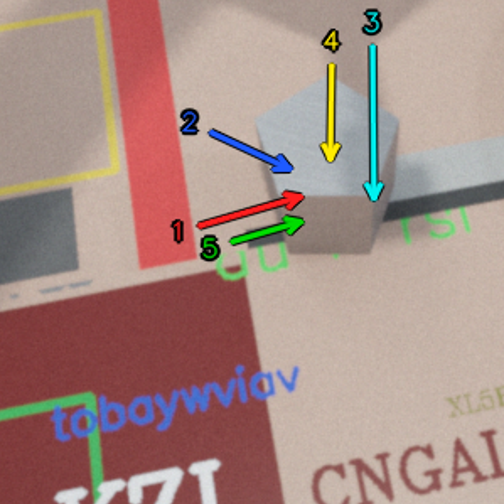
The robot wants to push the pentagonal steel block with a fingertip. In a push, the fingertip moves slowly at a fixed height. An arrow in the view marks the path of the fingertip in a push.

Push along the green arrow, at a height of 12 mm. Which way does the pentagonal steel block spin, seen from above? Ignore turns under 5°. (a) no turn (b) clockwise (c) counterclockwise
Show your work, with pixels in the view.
The push goes from (232, 241) to (300, 221).
In the view, it goes mostly right.
The center of mass is at (328, 174). Projected to the push's height, it's at (329, 188).
The push's line passes below the center of mass.
Pushing right, below the center of mass, turns it counterclockwise.
Answer: c
